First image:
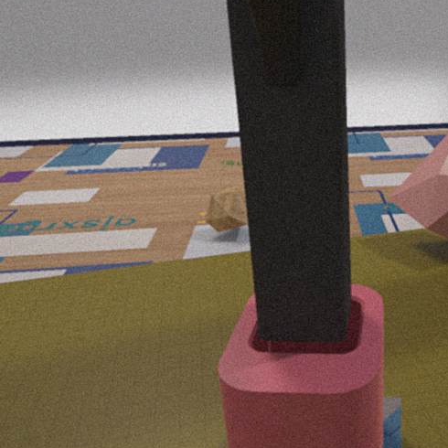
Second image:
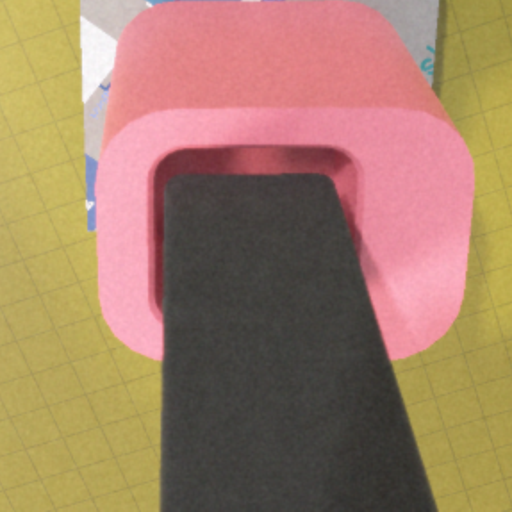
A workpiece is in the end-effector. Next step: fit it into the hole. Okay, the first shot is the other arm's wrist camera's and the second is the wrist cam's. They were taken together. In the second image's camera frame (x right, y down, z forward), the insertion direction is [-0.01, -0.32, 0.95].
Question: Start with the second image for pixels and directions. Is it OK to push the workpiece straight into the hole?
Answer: Yes. It's lined up and straight, so guide it straight in.
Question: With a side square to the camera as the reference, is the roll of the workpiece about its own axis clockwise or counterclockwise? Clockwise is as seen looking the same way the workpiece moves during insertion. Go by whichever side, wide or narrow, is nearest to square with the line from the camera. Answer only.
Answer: clockwise
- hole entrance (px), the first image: [309, 321]
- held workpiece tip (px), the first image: [307, 319]
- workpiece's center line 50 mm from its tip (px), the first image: [297, 148]
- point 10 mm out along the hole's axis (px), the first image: [307, 290]
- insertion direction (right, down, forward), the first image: [0.01, 0.93, 0.38]
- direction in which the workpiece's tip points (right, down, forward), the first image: [0.01, 0.93, 0.38]
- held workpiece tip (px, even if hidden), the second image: [248, 246]
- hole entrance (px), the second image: [254, 242]
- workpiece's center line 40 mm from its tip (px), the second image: [274, 443]
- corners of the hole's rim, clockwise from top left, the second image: [152, 150], [360, 150], [350, 327], [154, 328]
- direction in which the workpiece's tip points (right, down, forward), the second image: [-0.01, -0.32, 0.95]
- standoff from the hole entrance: 0.2 mm
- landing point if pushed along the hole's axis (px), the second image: [248, 245]
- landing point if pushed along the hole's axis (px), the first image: [307, 319]
